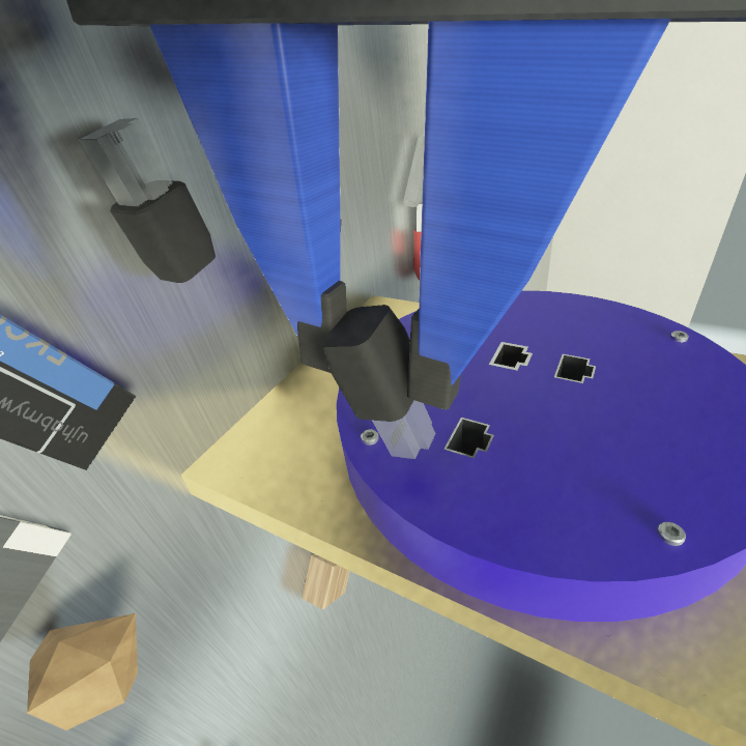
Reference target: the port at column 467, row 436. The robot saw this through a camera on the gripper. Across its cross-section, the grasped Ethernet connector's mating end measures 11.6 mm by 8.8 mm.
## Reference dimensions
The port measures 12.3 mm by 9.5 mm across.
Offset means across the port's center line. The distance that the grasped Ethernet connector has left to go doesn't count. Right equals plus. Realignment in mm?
14.1 mm
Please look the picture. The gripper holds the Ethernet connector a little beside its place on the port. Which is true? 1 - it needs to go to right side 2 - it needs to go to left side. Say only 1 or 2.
1
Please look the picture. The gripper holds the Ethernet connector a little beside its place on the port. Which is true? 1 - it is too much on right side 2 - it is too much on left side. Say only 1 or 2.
2
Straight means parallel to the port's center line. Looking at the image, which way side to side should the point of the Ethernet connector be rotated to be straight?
Left
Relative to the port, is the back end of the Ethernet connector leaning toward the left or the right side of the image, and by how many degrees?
Toward the left side, 16 degrees
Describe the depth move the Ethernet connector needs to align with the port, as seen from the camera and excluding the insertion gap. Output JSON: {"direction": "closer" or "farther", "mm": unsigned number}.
{"direction": "farther", "mm": 9.6}
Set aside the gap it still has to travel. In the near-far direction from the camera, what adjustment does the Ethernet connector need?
Move it farther from the camera.
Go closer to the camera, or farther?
Farther.
